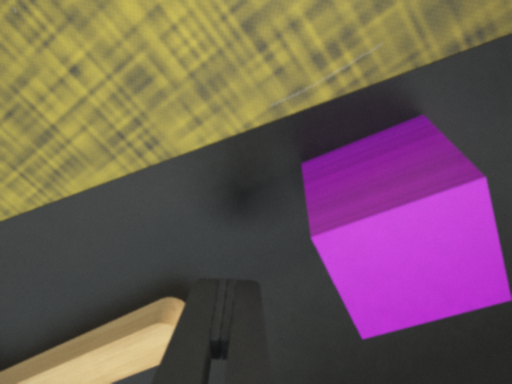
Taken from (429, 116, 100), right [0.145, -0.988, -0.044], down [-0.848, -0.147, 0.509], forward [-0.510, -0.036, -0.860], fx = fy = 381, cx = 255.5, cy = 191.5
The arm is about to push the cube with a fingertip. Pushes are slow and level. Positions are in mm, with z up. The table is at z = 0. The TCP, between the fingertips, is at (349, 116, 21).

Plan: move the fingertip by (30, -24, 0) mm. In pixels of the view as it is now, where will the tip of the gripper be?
(337, 215)

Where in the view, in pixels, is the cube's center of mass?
(393, 223)

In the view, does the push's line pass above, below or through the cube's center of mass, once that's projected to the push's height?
Above it

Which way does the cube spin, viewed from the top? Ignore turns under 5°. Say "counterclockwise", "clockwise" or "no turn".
clockwise

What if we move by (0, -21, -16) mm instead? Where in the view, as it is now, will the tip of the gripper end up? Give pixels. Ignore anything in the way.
(298, 261)

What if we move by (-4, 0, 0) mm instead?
(226, 298)

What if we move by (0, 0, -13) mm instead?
(232, 257)

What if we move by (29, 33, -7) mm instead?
(118, 170)

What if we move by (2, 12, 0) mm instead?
(187, 277)
